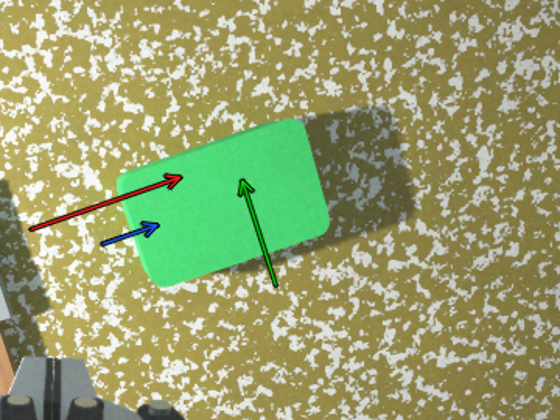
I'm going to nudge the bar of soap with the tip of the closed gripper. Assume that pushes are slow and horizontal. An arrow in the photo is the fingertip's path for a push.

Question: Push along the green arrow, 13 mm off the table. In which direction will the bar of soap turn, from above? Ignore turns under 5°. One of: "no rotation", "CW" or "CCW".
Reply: CCW
